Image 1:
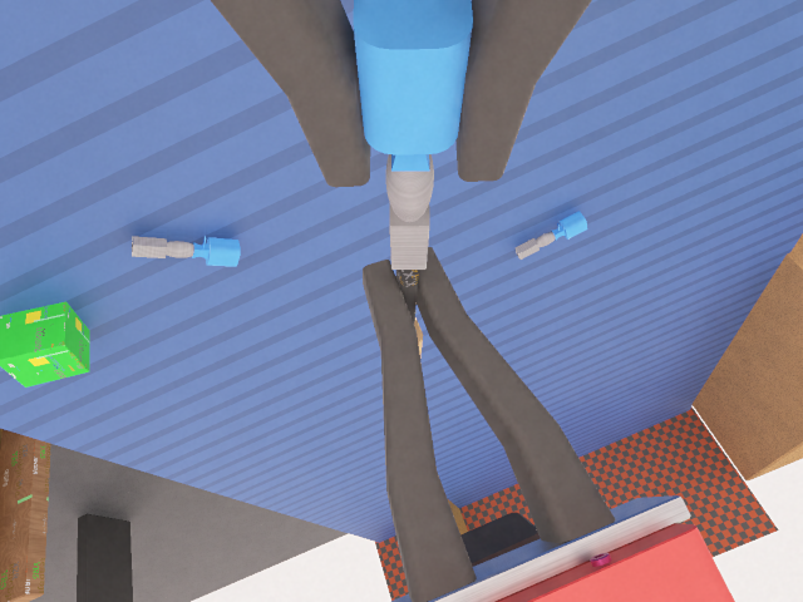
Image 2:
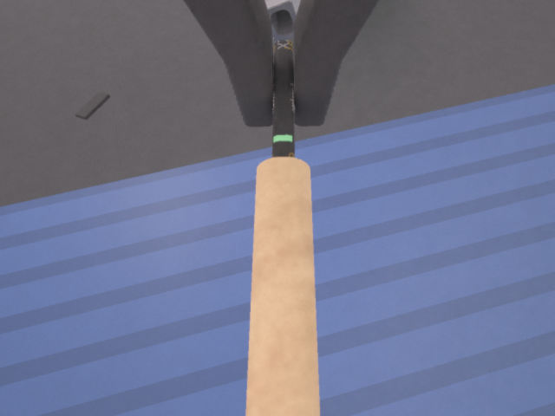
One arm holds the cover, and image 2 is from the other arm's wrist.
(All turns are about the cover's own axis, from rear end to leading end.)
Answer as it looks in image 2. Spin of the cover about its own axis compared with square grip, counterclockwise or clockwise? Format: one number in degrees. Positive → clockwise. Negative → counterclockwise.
0
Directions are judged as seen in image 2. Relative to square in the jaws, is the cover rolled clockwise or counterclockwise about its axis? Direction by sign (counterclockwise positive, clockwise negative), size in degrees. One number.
0
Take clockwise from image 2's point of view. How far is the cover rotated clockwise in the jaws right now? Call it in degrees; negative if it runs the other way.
0
